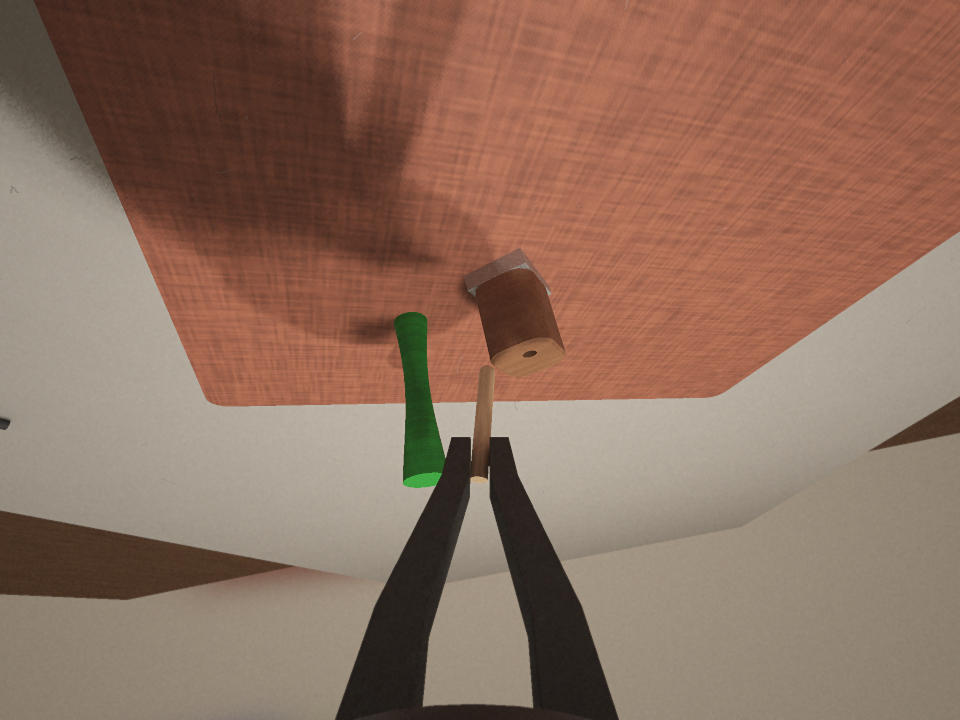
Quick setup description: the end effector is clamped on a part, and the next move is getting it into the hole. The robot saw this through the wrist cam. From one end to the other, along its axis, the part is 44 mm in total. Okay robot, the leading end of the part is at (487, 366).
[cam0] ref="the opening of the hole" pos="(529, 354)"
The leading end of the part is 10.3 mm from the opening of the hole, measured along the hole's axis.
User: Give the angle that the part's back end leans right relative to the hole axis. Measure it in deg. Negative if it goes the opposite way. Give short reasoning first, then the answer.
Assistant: Tip at (487, 366)
30 mm back along its center line: (481, 439)
If it were straight, that would be at (504, 442)
The difference has a component of 20.5 px left
At about 2.89 px/mm, that's 20.5 / 2.89 = 7.1 mm
Its back end leans asin(7.1 / 30) = 14° that way, so its tip points right
Answer: -14

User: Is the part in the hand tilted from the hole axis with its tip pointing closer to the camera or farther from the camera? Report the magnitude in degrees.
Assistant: farther, 11°

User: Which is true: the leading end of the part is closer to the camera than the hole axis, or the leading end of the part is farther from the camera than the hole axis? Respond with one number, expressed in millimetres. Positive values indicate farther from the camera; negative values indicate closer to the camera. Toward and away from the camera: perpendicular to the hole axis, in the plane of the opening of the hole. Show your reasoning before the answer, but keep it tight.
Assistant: Tip at (487, 366), hole at (529, 354)
Gap along the axis ≈ 10.3 mm
Pushed straight in, it lands at (482, 342)
Its miss has a component of 22.6 px closer to the camera
Scale that way ≈ 1.08 px/mm
Offset = 22.6 / 1.08 = 20.9 mm
Answer: -20.9
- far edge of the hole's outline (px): (530, 357)
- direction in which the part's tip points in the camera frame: [0.07, -0.82, 0.57]
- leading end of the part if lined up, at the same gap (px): (535, 375)
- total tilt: 18°
